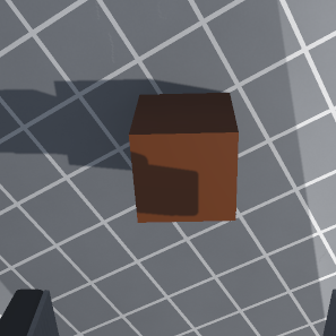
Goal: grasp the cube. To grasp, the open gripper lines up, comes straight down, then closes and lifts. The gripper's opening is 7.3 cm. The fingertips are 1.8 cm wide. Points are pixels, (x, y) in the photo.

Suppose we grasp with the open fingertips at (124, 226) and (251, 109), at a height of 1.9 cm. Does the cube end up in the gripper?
Yes.
